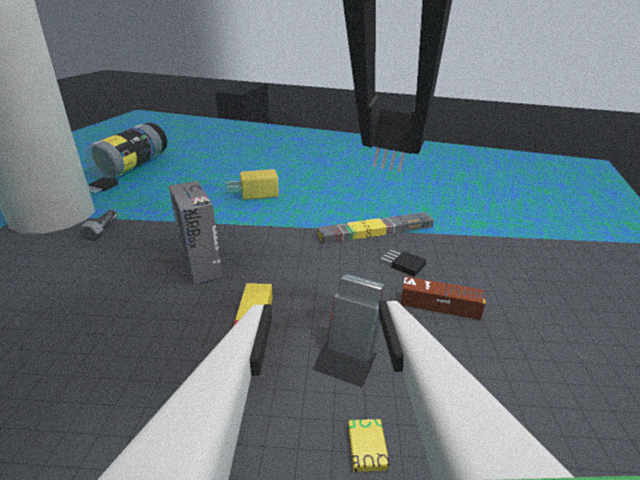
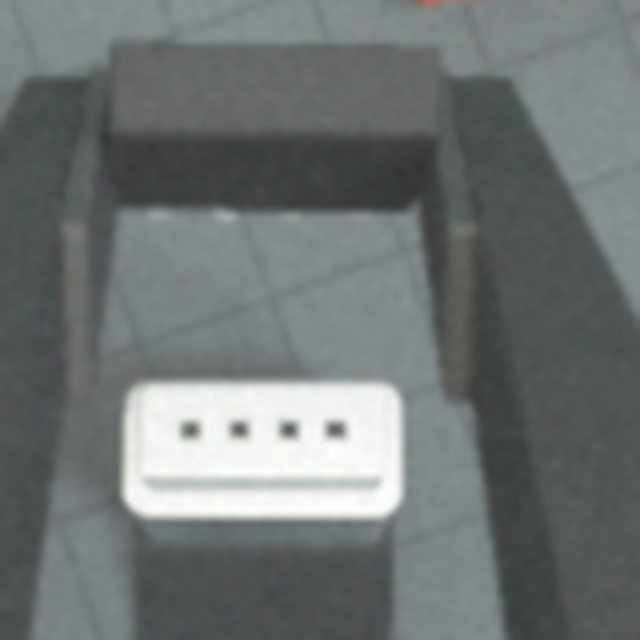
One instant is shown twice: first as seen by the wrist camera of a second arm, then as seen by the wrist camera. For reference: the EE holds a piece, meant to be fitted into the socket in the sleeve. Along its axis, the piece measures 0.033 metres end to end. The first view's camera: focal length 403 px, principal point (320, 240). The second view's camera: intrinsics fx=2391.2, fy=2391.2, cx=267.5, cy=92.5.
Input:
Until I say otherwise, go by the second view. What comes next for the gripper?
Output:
Tilt the piece's rear end 2° left, pivoting on its tip. Move the piece 7.2 mm down in the image. Then guide it straight in.

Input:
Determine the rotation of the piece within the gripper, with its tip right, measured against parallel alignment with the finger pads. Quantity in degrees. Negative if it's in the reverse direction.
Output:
-2

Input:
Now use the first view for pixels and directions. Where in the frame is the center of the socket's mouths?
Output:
(362, 280)

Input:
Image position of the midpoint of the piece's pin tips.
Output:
(386, 169)

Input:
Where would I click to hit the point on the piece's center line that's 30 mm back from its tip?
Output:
(398, 117)

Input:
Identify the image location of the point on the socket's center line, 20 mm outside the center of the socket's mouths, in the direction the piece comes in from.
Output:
(368, 249)

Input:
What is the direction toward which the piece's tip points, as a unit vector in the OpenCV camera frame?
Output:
[-0.19, 0.96, 0.22]

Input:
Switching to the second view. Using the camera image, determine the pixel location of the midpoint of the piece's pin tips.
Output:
(257, 209)

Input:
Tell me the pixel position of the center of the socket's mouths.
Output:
(262, 430)

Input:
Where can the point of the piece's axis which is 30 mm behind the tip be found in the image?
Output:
(274, 100)

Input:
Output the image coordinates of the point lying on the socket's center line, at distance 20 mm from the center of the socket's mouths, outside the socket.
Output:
(262, 399)

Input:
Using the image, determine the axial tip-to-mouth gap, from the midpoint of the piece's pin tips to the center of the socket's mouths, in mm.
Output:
68.0 mm

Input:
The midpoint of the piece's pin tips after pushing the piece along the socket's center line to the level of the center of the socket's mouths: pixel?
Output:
(260, 361)

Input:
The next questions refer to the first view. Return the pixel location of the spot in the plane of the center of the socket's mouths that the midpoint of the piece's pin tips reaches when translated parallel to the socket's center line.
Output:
(365, 278)

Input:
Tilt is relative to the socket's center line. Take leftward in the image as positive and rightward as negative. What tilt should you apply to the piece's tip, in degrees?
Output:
-2°
